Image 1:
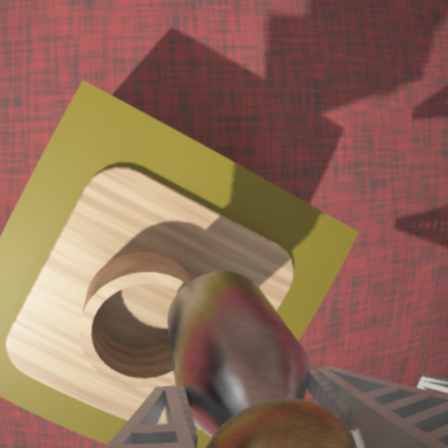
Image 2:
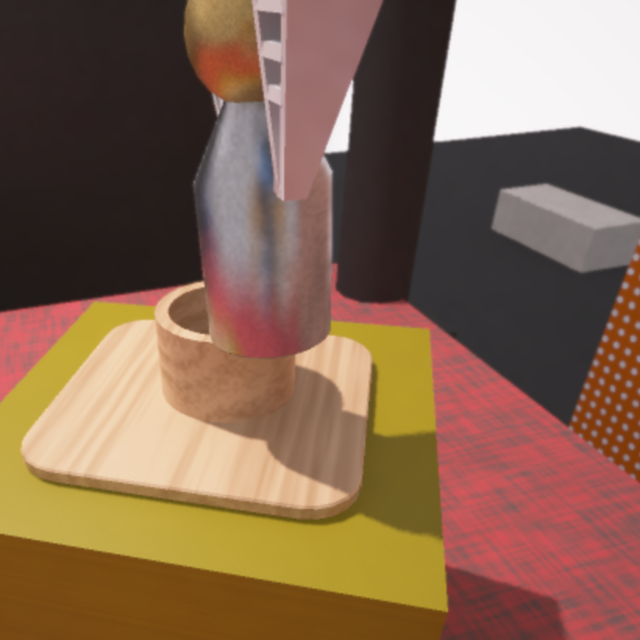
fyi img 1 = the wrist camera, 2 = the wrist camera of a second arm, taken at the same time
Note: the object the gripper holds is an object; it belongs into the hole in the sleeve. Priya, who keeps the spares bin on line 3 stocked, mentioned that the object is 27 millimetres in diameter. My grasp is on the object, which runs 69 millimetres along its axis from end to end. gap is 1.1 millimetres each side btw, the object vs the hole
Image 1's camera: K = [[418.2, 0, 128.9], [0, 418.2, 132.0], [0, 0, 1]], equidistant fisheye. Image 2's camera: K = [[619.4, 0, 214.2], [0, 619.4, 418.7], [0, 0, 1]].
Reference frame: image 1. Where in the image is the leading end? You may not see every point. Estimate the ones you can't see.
(217, 317)

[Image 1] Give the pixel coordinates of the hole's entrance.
(145, 333)

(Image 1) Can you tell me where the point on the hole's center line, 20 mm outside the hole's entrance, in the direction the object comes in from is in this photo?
(150, 369)

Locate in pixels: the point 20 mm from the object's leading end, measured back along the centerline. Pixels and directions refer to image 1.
(232, 355)

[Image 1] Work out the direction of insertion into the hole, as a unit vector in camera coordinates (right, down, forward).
[-0.02, 0.04, 1.00]

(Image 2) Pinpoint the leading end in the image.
(269, 330)

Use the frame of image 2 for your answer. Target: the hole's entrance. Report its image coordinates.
(226, 308)

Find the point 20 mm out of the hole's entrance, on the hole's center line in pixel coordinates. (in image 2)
(224, 228)

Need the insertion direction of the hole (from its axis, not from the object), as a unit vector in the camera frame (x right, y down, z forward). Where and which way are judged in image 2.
[0.03, 0.81, 0.58]

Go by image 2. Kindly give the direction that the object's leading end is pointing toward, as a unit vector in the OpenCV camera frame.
[0.10, 0.83, 0.55]

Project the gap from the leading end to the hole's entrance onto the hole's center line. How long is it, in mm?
2.4 mm

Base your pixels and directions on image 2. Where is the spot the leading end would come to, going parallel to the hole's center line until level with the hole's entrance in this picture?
(269, 340)

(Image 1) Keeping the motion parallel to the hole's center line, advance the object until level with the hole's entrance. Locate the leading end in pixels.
(215, 314)

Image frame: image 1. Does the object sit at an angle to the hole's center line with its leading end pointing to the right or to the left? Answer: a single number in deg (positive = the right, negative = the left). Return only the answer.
4

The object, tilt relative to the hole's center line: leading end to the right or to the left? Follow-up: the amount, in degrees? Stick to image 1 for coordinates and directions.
4° right

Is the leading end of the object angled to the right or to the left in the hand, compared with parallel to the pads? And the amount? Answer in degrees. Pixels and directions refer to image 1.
3° right

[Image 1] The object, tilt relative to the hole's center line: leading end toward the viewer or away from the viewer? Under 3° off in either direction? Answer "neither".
neither

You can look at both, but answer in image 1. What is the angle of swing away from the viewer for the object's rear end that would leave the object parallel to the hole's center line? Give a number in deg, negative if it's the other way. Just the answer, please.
-2
